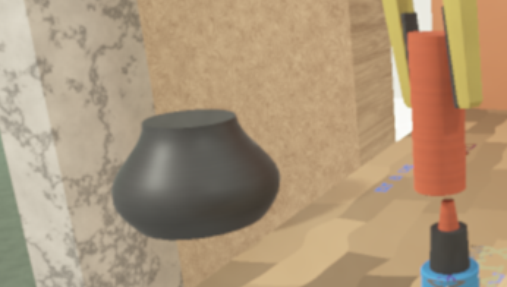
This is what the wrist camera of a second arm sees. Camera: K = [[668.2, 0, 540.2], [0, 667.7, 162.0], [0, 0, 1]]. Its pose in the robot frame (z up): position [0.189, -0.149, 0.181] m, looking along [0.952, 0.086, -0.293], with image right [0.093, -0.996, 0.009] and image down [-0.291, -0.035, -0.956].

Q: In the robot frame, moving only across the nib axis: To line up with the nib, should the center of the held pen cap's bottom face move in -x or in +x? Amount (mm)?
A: 0.5 mm -x

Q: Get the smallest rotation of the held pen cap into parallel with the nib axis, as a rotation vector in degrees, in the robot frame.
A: [0, -1, 0]

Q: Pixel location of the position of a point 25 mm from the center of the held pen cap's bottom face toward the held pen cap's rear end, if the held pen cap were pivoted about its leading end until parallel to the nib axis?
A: [437, 120]

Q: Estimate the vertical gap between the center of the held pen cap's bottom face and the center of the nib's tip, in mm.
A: 4.5

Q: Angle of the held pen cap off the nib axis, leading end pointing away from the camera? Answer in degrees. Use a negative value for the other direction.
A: -1

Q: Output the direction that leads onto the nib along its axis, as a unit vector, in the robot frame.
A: [0.00, 0.00, -1.00]

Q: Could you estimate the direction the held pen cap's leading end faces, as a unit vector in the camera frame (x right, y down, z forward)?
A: [-0.01, 0.96, 0.28]

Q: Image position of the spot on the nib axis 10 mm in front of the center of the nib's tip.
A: [446, 174]

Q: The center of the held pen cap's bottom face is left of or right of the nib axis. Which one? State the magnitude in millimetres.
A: 2.5 mm left

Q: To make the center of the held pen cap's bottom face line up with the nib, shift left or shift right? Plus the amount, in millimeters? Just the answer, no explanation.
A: 2.5 mm right

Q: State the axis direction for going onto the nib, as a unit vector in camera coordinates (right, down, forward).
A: [-0.01, 0.96, 0.29]

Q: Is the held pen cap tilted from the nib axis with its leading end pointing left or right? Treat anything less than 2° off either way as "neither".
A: neither

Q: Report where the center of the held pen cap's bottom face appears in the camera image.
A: [440, 187]

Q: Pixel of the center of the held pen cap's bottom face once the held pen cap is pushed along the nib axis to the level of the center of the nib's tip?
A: [440, 199]
